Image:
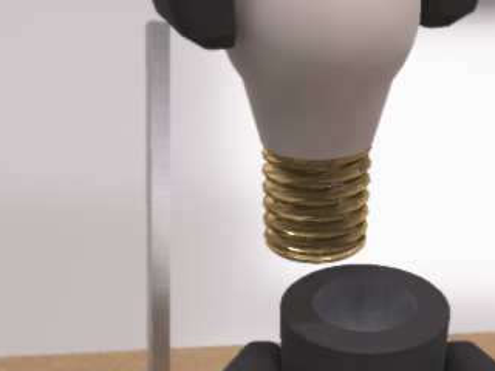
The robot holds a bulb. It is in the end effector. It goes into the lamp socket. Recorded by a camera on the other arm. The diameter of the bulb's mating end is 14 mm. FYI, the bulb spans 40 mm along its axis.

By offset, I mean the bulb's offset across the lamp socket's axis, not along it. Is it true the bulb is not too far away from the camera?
Yes
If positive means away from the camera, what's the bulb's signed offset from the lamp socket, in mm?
-2 mm
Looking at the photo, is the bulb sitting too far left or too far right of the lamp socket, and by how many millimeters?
Too far left, 7 mm
